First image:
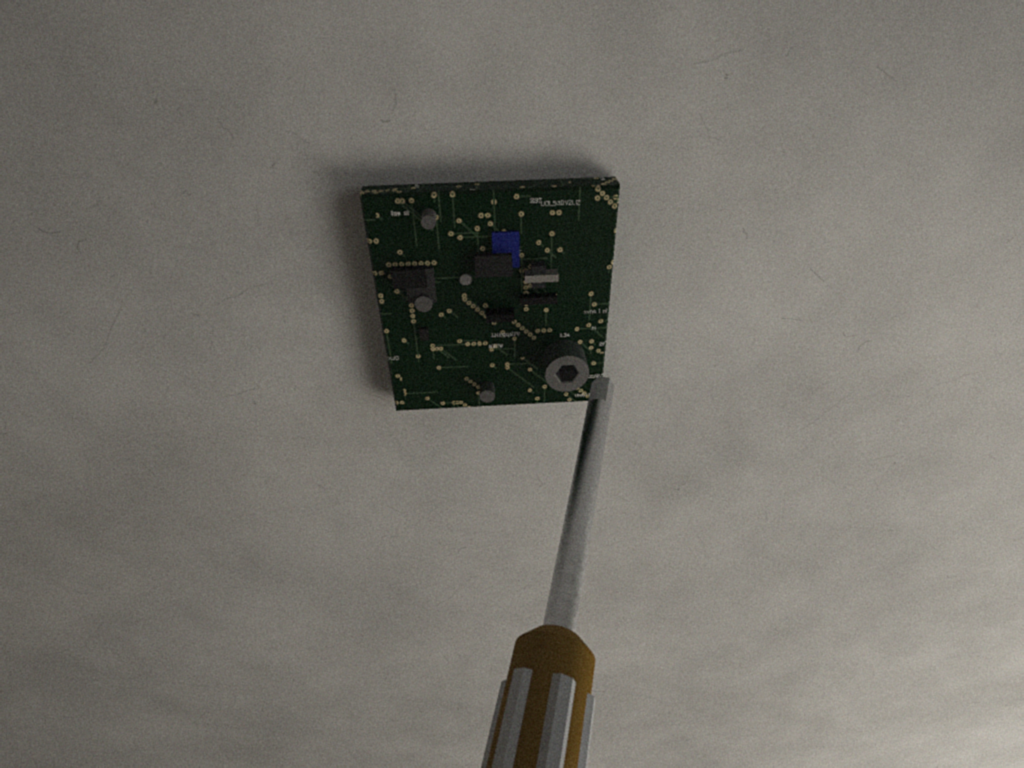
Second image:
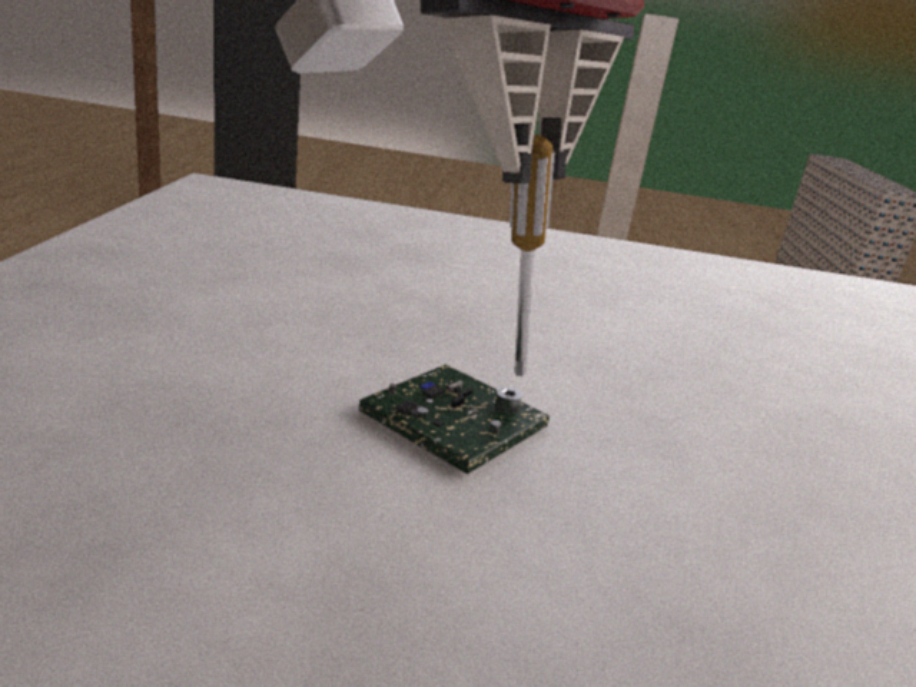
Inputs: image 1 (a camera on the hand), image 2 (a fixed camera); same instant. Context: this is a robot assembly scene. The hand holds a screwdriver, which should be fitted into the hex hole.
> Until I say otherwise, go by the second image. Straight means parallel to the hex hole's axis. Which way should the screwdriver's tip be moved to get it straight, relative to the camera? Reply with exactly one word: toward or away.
toward
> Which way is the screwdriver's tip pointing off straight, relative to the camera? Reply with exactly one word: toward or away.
away
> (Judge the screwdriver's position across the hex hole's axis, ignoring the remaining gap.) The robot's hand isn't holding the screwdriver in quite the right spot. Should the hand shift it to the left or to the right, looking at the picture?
It should shift it to the left.
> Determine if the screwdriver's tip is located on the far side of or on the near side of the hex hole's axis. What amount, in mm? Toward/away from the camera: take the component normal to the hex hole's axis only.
far side, 8.5 mm
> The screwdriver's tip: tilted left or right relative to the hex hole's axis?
right
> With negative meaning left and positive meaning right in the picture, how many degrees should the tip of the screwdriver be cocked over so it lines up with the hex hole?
-5°
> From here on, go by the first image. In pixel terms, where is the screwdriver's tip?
(603, 383)
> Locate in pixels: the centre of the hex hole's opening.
(567, 374)
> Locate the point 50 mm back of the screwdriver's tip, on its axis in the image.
(576, 531)
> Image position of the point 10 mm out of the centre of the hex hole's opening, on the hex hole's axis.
(572, 395)
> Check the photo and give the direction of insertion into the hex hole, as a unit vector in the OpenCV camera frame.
[-0.06, -0.60, 0.80]
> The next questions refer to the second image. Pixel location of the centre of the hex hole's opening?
(509, 392)
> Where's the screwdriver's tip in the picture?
(520, 373)
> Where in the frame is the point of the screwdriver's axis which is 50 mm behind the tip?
(525, 291)
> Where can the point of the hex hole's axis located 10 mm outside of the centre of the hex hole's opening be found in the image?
(513, 375)
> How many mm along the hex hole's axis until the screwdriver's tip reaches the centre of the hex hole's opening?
7.4 mm
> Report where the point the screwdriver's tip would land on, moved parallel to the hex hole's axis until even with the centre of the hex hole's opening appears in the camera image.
(517, 386)
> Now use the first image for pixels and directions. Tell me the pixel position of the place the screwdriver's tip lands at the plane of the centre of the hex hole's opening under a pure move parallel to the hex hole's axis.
(598, 368)
